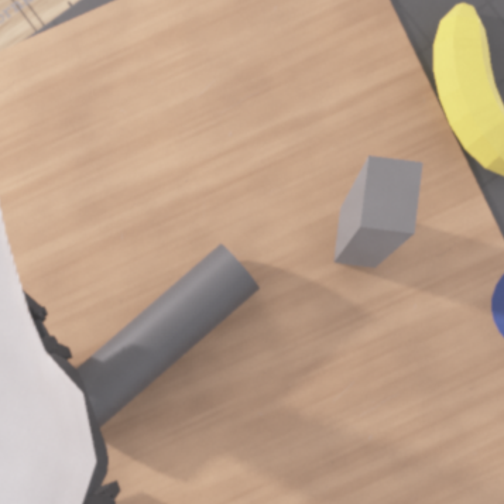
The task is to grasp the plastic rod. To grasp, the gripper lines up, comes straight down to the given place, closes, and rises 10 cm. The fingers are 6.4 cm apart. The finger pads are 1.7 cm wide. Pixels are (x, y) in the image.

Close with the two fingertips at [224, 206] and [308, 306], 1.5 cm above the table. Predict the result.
The fingers miss it, and close on air.
